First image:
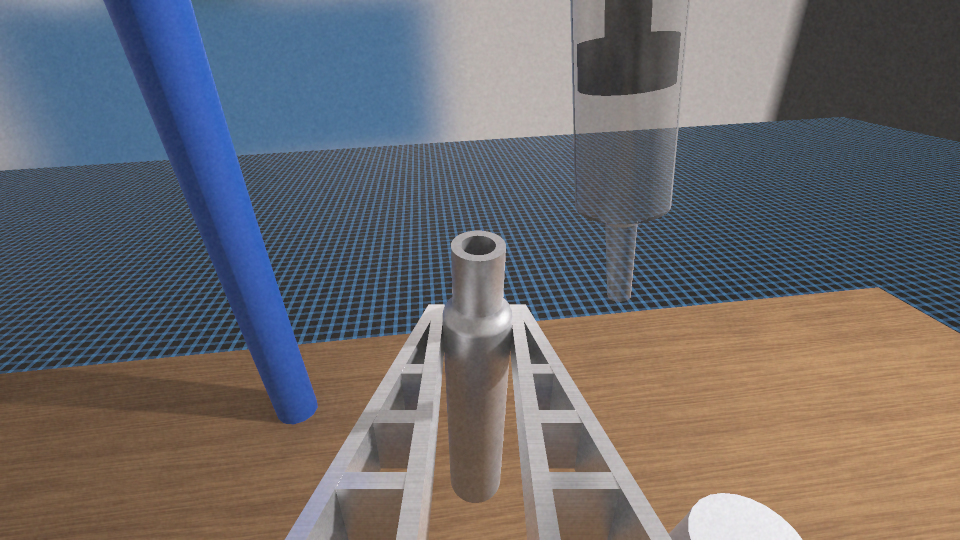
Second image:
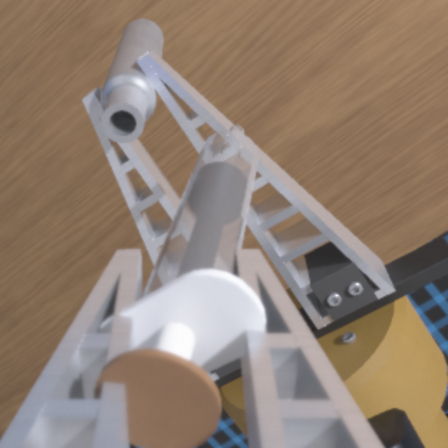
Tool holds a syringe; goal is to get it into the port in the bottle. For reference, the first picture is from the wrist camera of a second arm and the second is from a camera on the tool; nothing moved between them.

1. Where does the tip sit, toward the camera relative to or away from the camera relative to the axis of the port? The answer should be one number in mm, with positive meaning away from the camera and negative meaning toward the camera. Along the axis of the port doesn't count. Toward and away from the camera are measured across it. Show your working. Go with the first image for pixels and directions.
The first image: tip at (618, 295), port at (478, 245)
The second image: tip at (236, 131), port at (122, 123)
Let g be the gap along the axis, d the offset away from the first image's camera, and s the offset to the right in the first image
s ≈ 29.1 mm
In the first image it looks -8.9 mm out along the axis: 0.83 g + 0.55 d - 0.1 s = -8.9
In the second image it looks -5.6 mm out along the axis: 0.37 g - 0.72 d - 0.59 s = -5.6
Solving: g = 2.6 mm, d = -14.8 mm
=> -14.8

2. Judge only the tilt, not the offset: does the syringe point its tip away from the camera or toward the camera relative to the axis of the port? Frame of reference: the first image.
toward

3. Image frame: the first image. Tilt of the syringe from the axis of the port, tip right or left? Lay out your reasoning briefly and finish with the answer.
Tip at (618, 295)
30 mm back along its center line: (624, 132)
If it were straight, that would be at (659, 137)
The difference has a component of 33.0 px left
At about 6.98 px/mm, that's 33.0 / 6.98 = 4.7 mm
Its tail end leans asin(4.7 / 30) = 9° that way, so its tip points right
=> right
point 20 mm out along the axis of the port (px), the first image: (479, 160)
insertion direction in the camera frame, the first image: [-0.01, 0.80, 0.60]
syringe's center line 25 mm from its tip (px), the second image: (226, 167)
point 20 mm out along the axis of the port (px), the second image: (116, 150)
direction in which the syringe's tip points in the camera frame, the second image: [0.18, -0.46, 0.87]
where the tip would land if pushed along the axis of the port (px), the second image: (236, 129)
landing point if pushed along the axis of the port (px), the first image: (616, 304)

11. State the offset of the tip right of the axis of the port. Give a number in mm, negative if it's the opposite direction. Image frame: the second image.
32.6

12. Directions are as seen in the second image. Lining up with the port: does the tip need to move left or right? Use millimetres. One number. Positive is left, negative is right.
32.6

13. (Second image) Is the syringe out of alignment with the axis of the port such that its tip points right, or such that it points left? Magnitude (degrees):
10° right

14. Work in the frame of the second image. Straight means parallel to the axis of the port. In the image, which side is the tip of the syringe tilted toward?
Right

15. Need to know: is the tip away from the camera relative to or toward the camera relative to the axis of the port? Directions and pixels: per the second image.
away

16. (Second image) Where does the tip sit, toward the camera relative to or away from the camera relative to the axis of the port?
away
